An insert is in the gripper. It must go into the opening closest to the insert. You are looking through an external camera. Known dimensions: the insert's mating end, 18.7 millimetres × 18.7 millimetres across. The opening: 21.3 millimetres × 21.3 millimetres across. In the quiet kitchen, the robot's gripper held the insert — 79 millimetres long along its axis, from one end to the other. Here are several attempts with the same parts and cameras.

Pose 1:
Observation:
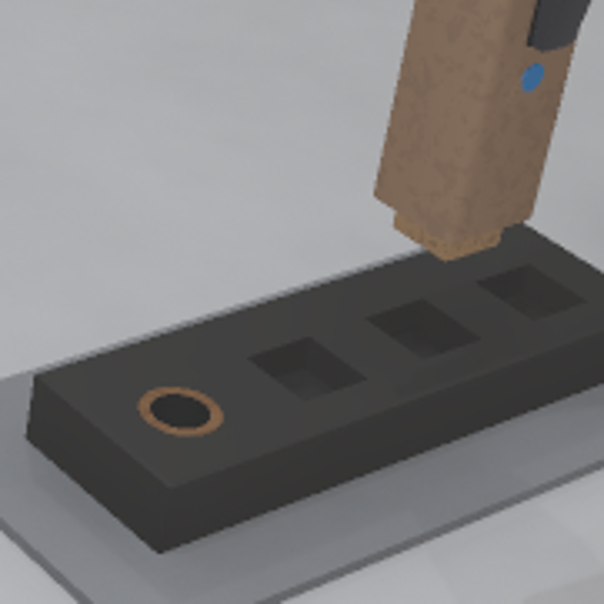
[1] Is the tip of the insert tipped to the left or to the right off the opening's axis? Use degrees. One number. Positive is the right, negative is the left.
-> 0
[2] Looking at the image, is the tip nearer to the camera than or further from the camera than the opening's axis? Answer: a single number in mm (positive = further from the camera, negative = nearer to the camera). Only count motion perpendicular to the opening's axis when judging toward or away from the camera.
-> 0.0
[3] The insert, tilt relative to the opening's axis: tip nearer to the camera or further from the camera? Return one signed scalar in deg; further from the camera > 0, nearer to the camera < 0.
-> 0
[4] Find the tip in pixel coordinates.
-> [444, 237]
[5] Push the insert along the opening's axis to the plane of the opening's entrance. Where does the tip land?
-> [423, 328]

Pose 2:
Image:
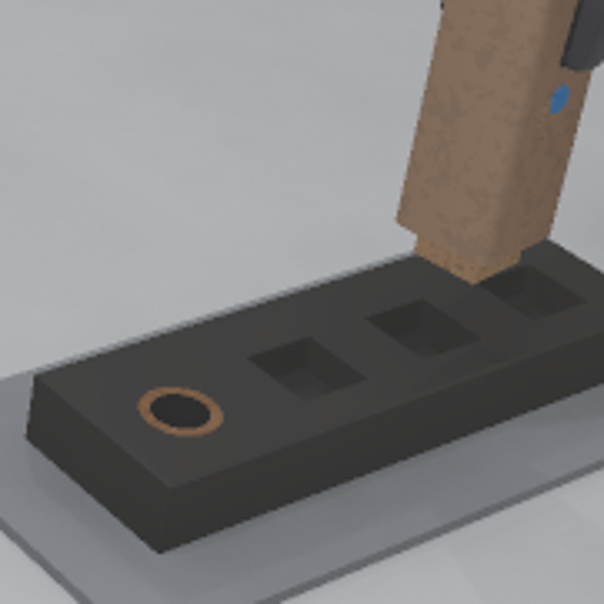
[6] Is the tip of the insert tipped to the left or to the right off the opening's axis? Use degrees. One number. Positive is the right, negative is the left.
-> 0
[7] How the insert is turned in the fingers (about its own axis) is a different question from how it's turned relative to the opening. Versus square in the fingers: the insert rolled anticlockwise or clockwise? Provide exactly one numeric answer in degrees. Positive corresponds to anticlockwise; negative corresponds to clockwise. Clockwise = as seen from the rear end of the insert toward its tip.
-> -1
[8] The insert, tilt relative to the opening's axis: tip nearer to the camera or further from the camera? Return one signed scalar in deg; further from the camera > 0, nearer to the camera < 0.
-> 0
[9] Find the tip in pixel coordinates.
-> [465, 258]
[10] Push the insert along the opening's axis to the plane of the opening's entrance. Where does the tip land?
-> [447, 332]

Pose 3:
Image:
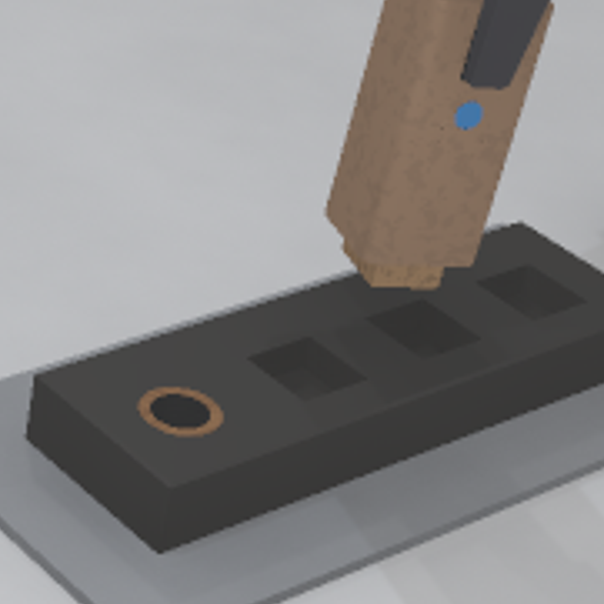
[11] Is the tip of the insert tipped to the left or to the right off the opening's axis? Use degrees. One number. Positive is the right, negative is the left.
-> -4
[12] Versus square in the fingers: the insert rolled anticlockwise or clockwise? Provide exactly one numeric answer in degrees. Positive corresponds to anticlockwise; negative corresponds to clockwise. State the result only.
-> 0
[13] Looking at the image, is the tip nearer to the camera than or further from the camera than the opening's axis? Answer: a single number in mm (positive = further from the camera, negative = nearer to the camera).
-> +3.5
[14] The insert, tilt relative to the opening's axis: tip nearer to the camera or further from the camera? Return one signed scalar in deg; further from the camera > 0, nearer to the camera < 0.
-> -3
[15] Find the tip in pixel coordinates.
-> [388, 269]
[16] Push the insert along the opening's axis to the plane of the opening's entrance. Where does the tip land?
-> [379, 311]
